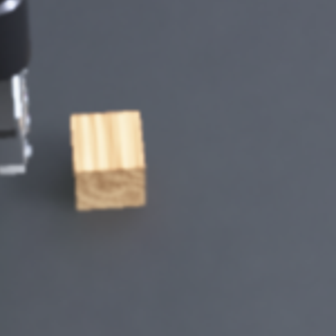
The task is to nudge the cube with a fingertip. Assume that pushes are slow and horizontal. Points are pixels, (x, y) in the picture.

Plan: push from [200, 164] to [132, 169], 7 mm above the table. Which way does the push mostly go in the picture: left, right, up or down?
left

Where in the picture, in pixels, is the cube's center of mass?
[107, 160]

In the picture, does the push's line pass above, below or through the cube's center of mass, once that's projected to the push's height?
Through it

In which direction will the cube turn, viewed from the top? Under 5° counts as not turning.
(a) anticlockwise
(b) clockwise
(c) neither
c
